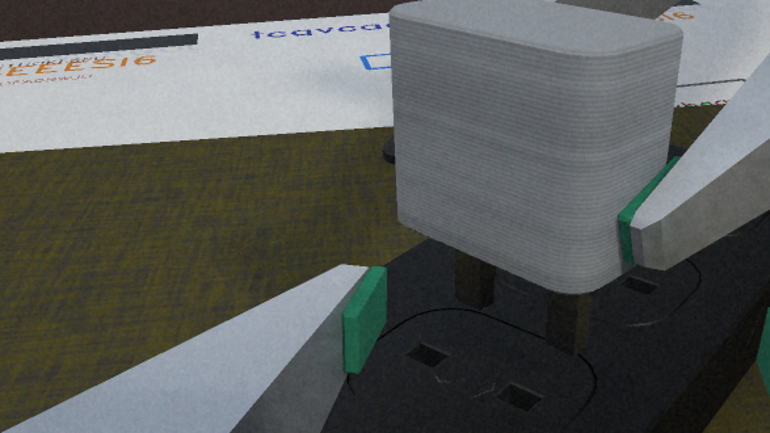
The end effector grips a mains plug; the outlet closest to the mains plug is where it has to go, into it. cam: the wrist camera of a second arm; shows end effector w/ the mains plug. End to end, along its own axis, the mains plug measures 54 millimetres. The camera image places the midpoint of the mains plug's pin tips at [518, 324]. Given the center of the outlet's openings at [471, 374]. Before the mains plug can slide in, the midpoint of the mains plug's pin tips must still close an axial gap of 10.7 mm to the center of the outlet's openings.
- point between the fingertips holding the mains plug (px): [511, 199]
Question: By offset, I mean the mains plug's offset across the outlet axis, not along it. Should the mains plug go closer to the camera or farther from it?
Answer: Closer
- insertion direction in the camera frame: [0.01, 0.84, 0.54]
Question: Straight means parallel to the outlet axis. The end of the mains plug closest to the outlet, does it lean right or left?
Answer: It leans left.
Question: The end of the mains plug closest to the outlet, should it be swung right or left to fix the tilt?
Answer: It should be swung right.
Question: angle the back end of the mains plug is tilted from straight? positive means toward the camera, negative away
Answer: -3°
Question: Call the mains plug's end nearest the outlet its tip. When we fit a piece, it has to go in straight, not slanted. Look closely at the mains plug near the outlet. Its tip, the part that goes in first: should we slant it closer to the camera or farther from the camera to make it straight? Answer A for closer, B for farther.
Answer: B
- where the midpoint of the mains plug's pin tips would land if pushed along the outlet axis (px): [517, 370]
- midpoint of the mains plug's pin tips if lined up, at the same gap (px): [469, 327]
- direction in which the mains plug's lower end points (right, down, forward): [-0.02, 0.87, 0.50]
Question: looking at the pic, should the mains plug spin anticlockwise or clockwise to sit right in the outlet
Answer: anticlockwise
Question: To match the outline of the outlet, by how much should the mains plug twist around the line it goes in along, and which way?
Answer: Anticlockwise, 6°.
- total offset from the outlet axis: 8.9 mm
